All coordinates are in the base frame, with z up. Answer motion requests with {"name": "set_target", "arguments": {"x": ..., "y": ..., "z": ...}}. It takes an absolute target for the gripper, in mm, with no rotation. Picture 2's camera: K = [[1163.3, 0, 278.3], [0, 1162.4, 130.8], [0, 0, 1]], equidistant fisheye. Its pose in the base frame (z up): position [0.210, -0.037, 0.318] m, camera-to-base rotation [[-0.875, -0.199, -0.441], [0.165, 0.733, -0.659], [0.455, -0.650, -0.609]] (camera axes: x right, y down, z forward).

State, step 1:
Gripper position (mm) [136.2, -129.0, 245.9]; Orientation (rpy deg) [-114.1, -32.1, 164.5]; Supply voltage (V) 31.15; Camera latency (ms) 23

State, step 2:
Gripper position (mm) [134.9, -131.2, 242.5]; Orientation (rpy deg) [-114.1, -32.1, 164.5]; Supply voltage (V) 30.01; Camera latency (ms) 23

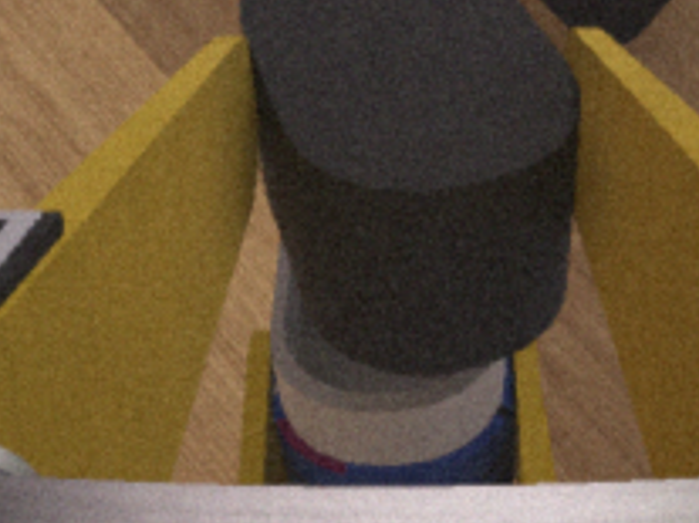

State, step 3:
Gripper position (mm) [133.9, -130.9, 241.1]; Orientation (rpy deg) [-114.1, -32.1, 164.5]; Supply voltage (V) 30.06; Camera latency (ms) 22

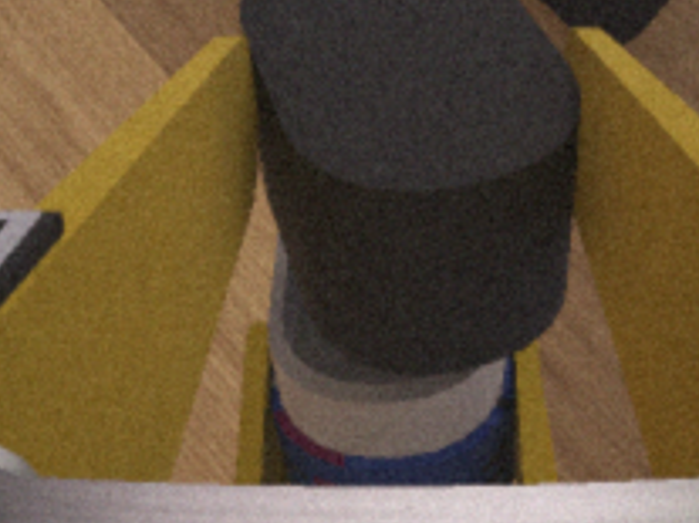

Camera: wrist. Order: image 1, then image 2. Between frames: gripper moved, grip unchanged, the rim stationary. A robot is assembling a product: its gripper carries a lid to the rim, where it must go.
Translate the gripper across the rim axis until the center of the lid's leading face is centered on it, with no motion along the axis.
{"name": "set_target", "arguments": {"x": 136.5, "y": -131.8, "z": 239.1}}
